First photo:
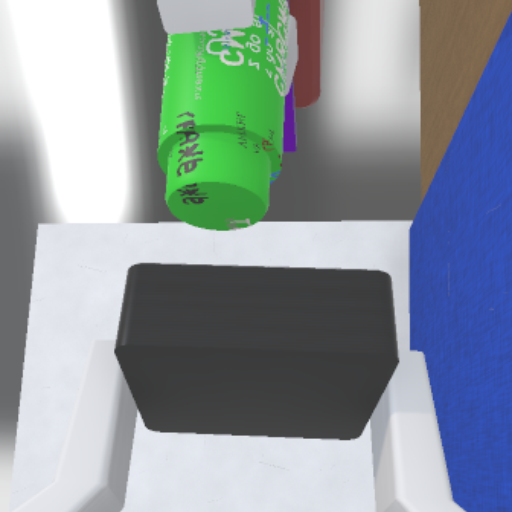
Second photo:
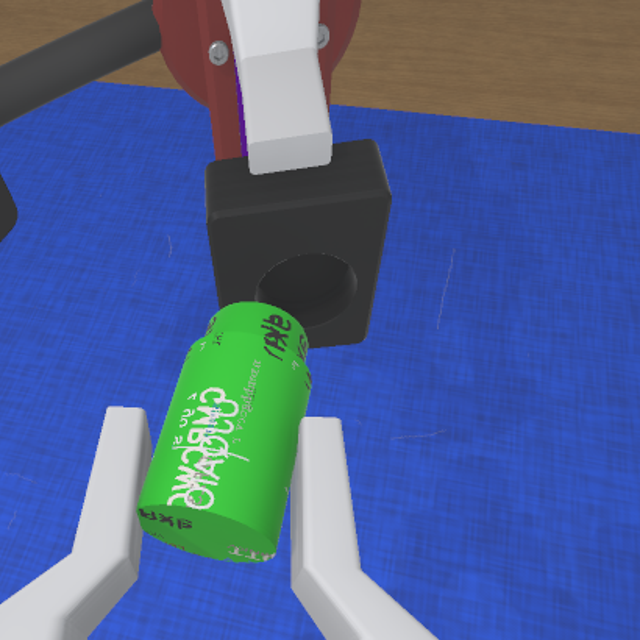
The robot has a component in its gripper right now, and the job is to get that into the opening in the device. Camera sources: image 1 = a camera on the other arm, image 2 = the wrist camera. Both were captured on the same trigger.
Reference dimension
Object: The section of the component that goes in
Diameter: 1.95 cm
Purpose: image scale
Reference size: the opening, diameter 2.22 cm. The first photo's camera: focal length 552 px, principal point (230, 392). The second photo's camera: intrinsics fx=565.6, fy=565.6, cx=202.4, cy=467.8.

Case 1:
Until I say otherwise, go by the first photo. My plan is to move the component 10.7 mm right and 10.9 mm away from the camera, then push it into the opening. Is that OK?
Not yet. Tilt the component's rear end 16° away from the camera, pivoting on its tip. Then make that move, and guide it straight in.
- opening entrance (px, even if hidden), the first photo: (266, 328)
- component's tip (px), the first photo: (216, 208)
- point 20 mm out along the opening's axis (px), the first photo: (268, 246)
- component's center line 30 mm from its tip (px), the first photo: (226, 66)
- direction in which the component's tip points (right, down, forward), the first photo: [-0.06, 0.99, -0.16]
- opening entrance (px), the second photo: (305, 294)
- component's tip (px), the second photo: (258, 336)
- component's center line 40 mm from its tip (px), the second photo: (205, 528)
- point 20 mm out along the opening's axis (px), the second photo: (316, 367)
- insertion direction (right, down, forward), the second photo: [-0.02, -0.88, 0.47]
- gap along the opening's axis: 19.0 mm
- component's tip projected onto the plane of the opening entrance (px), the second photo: (251, 265)
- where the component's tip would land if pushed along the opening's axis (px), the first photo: (209, 291)
